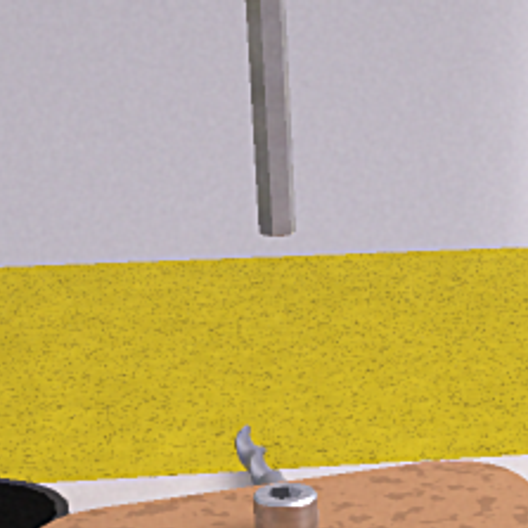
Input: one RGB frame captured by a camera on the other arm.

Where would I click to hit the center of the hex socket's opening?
(284, 492)
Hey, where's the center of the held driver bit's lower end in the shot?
(277, 233)
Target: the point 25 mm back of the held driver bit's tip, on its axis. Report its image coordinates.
(266, 15)
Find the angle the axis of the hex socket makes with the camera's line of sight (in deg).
69°
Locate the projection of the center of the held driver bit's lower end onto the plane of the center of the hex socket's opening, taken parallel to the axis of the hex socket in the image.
(291, 480)
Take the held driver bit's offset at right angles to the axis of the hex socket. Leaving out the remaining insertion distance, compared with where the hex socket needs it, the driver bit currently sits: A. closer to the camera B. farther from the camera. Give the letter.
B
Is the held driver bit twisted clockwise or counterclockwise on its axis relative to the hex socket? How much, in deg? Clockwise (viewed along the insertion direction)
Can't tell exactly from this view: somewhere between 27° clockwise and 2° counterclockwise. A closer look or another angle would help.
